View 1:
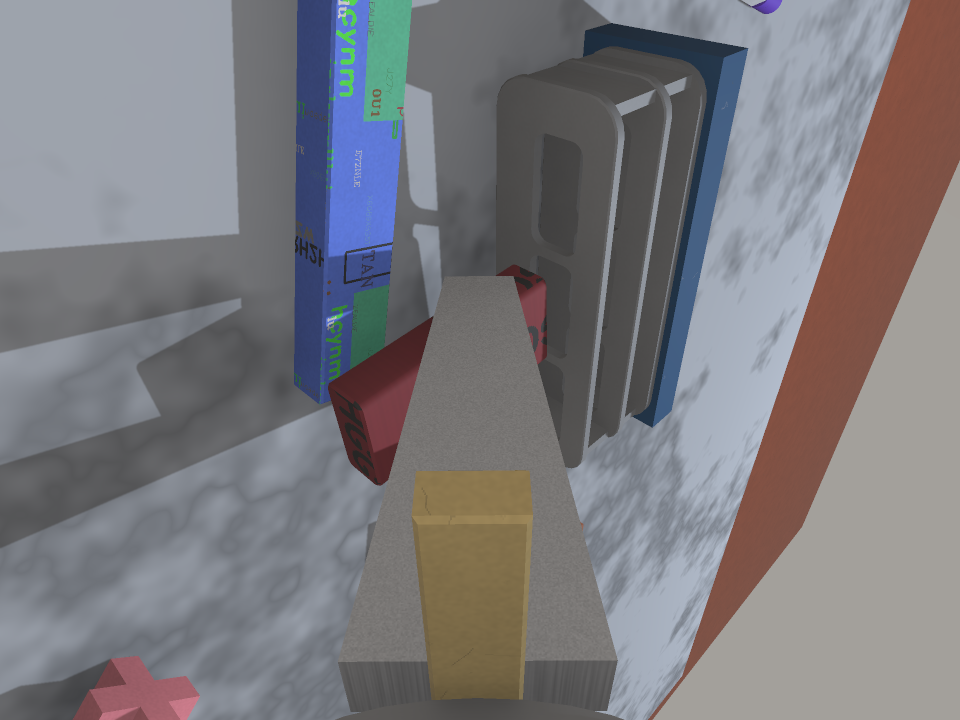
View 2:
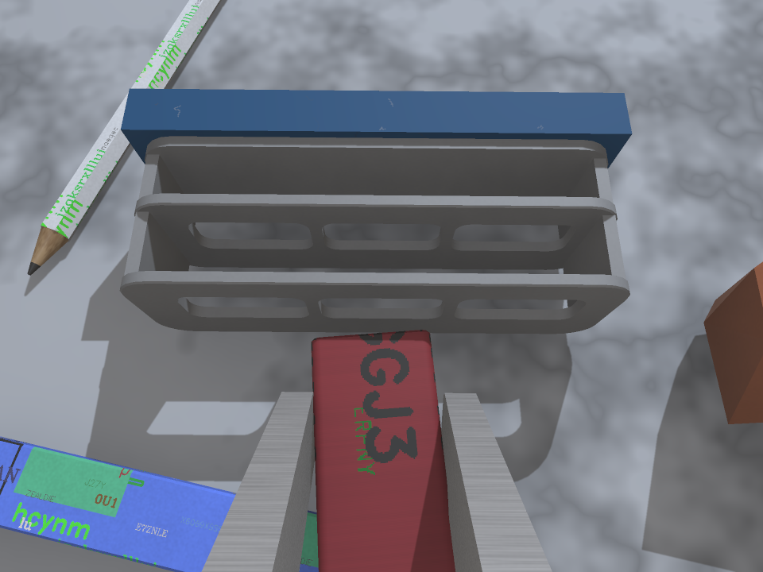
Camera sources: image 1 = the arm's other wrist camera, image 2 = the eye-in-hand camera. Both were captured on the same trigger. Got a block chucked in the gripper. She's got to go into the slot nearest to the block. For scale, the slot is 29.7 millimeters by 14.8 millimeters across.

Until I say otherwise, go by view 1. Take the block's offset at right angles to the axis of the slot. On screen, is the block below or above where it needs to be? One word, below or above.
above
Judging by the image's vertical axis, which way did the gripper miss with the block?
Up
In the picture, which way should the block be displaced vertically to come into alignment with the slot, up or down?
Down
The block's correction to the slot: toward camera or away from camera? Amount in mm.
Away from camera, 1.8 mm.
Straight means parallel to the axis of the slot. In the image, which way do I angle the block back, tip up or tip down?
Tip down
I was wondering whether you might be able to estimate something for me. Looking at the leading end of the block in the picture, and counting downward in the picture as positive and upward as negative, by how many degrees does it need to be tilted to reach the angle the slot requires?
+3°
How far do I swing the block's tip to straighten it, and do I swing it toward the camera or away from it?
4°, away from the camera
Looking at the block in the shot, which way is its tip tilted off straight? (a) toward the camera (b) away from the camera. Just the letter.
a
